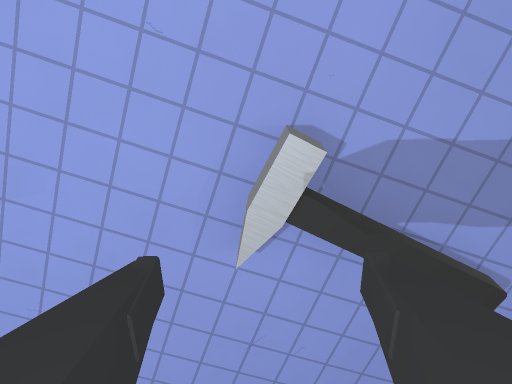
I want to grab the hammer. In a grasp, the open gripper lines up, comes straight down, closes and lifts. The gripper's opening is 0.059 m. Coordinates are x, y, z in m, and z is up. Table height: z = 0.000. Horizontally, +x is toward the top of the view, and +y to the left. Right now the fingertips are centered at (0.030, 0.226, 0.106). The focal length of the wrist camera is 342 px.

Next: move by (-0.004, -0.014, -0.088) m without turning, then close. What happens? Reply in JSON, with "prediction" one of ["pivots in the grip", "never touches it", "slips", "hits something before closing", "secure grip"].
{"prediction": "secure grip"}

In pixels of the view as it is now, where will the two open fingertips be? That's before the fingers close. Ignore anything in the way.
(231, 184) and (341, 182)

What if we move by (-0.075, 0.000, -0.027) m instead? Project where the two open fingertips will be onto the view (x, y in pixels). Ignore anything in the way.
(194, 377) and (325, 375)

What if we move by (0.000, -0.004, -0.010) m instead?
(181, 257) and (364, 254)

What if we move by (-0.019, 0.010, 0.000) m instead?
(138, 325) and (324, 322)

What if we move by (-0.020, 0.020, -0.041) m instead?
(145, 255) and (282, 253)

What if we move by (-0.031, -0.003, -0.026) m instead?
(193, 301) and (340, 299)

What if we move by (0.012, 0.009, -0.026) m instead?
(151, 204) and (317, 201)

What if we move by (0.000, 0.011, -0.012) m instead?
(137, 254) and (317, 251)
